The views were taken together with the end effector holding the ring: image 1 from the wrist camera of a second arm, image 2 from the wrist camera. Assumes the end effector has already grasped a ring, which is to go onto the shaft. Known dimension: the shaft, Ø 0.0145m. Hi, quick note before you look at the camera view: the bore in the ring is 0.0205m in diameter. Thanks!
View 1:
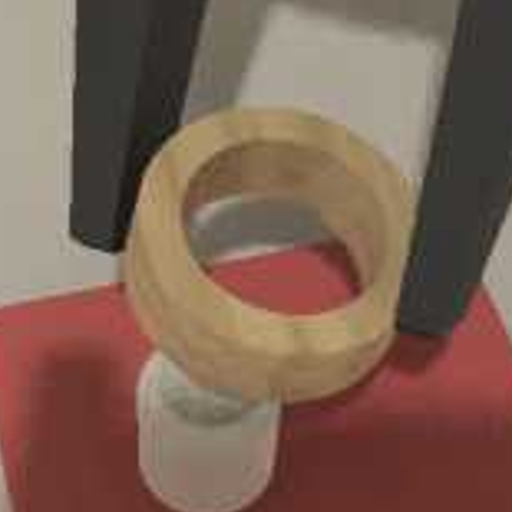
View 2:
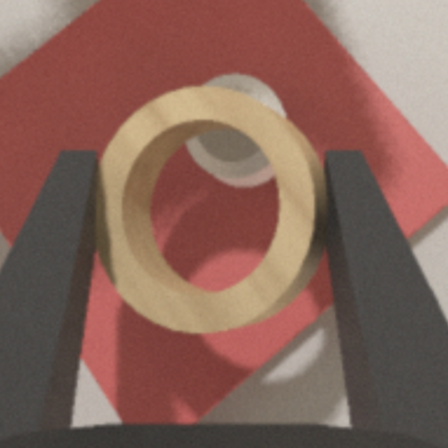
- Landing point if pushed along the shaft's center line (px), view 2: (226, 210)
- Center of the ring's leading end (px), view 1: (263, 277)
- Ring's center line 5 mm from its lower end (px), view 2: (211, 206)
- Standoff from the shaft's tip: 4 mm
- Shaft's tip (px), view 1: (210, 381)
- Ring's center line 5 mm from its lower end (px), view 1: (274, 251)
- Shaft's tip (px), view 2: (232, 123)
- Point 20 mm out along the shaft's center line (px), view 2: (212, 98)

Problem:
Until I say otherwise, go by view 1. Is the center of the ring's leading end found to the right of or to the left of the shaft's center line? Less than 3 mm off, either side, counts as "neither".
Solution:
Right

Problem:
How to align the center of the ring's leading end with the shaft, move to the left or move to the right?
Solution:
Left
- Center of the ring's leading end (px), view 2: (222, 208)

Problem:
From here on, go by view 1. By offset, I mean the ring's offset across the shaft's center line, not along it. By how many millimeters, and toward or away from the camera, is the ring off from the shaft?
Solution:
11 mm away from the camera.

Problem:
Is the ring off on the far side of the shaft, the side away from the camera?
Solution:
Yes
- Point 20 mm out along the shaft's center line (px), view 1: (215, 263)
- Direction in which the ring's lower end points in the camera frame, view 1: [-0.20, 0.56, 0.81]

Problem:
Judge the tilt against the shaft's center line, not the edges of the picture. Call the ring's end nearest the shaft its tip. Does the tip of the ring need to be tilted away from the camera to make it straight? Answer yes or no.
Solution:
no

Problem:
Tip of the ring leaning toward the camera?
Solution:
No

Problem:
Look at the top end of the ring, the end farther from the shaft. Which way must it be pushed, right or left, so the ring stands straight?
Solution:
Left
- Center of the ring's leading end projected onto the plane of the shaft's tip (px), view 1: (262, 297)
